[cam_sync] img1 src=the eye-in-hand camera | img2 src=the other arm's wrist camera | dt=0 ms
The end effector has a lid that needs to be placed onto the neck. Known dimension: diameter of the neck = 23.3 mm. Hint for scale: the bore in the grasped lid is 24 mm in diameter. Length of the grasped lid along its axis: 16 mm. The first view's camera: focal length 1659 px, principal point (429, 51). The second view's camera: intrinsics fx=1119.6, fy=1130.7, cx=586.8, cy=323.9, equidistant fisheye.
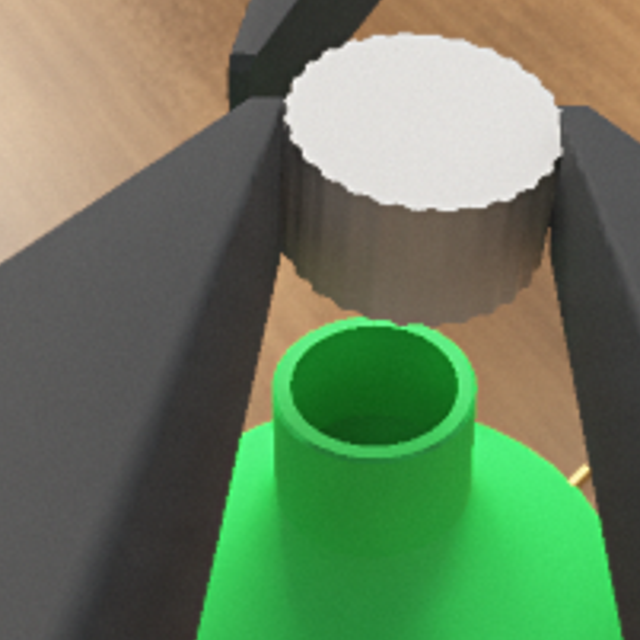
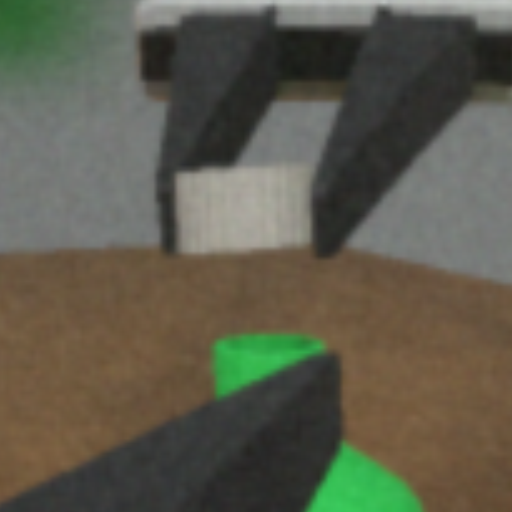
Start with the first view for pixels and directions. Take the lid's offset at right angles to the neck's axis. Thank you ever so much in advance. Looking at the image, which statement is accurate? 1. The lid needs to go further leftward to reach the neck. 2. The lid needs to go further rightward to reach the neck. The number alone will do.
1

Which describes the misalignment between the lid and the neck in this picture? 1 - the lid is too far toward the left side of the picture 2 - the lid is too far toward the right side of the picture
2

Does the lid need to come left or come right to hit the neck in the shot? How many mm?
Left, 4 mm

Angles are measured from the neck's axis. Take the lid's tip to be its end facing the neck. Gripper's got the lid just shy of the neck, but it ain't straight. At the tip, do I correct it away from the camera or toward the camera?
Toward

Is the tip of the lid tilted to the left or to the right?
The tip is tilted to the left.

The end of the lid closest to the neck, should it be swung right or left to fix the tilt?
It should be swung right.

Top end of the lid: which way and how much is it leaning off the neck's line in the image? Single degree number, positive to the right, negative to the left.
4°

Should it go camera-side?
Yes.
